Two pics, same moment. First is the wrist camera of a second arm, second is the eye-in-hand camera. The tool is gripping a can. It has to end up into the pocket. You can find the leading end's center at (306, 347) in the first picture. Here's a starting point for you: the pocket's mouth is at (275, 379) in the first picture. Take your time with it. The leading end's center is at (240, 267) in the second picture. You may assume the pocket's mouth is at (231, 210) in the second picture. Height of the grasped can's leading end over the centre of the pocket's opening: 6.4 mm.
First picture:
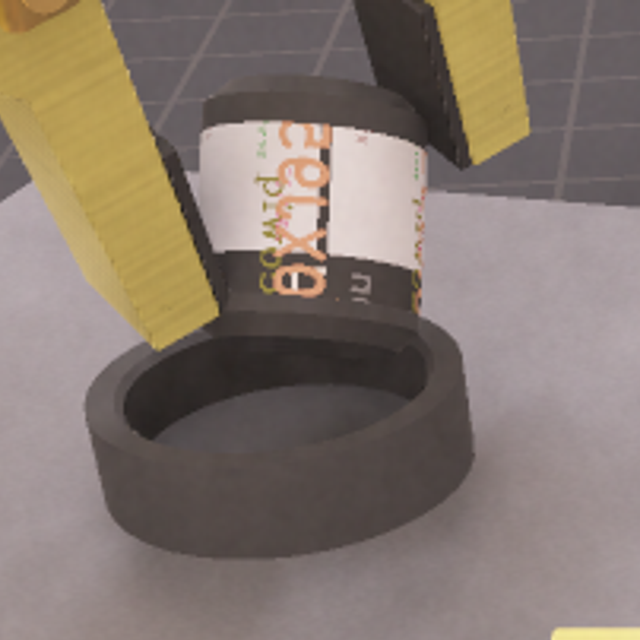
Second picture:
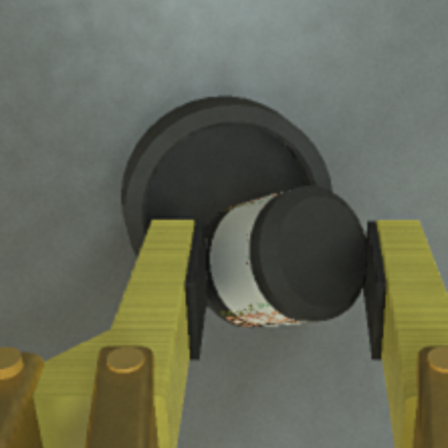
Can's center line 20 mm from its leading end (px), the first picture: (314, 139)
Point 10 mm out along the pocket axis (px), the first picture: (258, 286)
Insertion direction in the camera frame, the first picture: [0.05, 0.82, 0.57]
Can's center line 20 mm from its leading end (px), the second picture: (307, 254)
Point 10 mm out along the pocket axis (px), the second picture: (242, 226)
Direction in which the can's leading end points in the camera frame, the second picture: [-0.57, 0.10, 0.81]
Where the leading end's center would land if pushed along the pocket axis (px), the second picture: (234, 256)
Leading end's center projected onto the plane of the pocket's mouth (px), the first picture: (316, 406)
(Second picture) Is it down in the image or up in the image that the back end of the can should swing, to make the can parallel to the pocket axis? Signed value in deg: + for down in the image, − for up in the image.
22
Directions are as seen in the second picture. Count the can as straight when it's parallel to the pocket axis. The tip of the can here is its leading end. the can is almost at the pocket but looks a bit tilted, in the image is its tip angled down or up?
its tip is angled down.
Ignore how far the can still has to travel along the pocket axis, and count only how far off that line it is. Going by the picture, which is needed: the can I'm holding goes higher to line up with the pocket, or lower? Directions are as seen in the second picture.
higher
